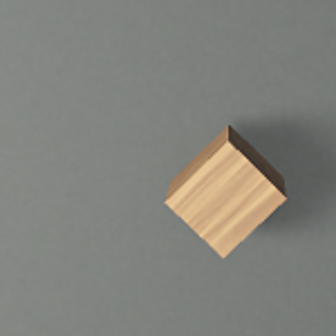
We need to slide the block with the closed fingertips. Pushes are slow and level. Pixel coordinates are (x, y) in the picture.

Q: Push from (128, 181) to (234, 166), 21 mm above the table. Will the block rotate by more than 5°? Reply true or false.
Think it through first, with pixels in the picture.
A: In the picture, it goes mostly right.
The center of mass is at (226, 189).
The push's line passes above the center of mass.
Pushing right, above the center of mass, turns it clockwise.
Answer: true
